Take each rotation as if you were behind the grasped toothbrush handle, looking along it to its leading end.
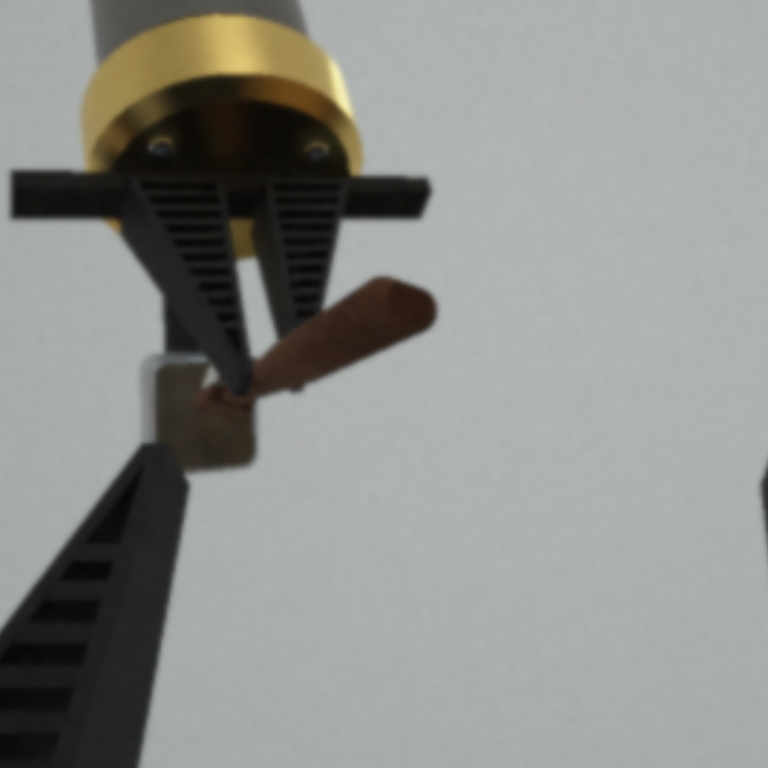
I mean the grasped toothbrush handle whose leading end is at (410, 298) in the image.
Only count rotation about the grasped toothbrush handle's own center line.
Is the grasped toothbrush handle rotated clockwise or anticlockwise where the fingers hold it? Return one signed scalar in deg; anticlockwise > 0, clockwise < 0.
21
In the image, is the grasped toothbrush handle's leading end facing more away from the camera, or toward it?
toward
